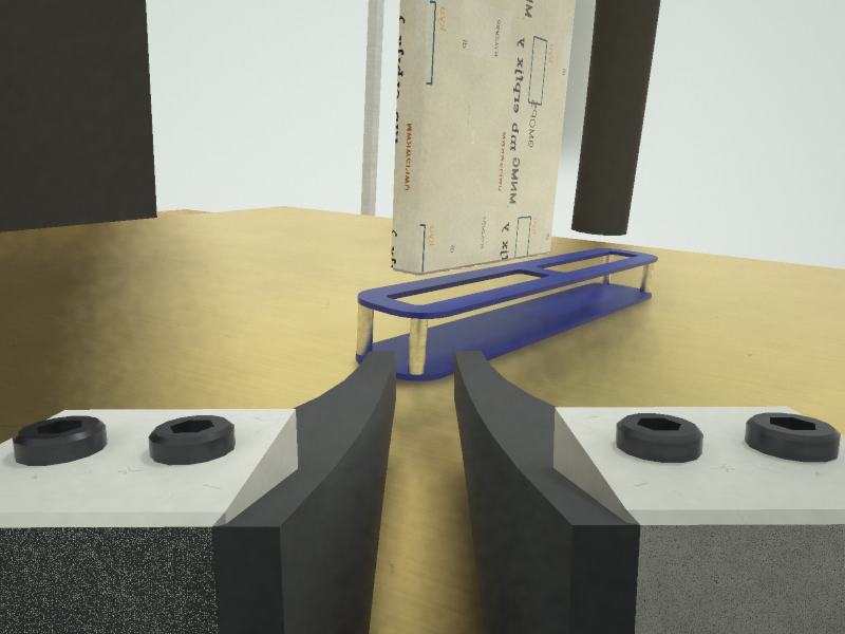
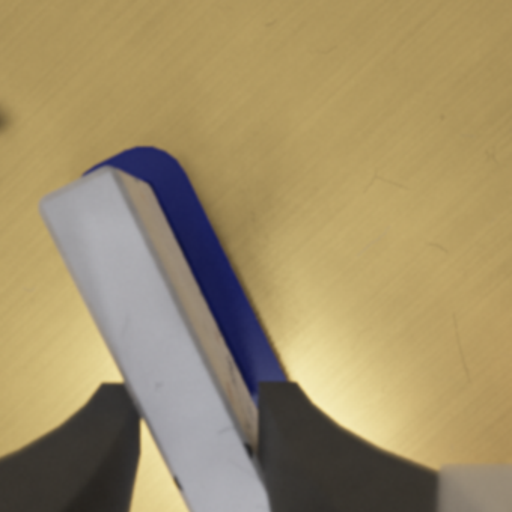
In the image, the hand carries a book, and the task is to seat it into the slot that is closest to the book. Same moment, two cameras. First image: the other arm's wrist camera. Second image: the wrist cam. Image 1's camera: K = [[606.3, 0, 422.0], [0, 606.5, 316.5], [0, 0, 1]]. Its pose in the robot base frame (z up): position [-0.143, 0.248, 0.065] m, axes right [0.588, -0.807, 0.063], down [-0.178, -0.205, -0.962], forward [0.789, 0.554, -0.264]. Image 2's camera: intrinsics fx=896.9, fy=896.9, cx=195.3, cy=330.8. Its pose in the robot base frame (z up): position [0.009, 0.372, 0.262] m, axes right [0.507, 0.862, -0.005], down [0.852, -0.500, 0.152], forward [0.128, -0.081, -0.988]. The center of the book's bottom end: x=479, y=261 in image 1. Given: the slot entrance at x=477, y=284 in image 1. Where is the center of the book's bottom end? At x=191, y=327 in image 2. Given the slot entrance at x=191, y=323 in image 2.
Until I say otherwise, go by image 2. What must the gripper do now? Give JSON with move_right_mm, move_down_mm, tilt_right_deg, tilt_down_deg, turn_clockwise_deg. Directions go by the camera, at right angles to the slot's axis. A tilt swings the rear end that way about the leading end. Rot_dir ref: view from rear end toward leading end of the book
{"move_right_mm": 0.0, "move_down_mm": 0.0, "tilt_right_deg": -1, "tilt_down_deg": 1, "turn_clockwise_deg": -1}
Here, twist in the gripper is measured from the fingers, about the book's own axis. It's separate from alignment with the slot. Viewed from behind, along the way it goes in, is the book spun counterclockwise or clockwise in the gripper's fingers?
counterclockwise
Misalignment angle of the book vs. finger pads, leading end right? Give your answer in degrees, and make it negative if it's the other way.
-1
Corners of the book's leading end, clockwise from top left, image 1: x=391, y=270, x=525, y=250, x=548, y=253, x=417, y=276
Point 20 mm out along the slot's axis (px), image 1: x=482, y=227
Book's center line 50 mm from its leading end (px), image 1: x=490, y=109
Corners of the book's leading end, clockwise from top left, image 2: x=108, y=201, x=144, y=184, x=271, y=448, x=236, y=464
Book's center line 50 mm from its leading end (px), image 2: x=192, y=360
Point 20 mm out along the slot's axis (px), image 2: x=190, y=334
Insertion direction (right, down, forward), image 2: [0.01, -0.15, 0.99]
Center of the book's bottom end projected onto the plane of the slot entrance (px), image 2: x=191, y=323
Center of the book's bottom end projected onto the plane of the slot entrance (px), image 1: x=477, y=284
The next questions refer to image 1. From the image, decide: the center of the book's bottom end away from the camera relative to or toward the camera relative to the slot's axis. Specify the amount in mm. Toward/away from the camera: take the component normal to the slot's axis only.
0.0 mm
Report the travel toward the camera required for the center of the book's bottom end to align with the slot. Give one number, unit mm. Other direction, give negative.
0.0
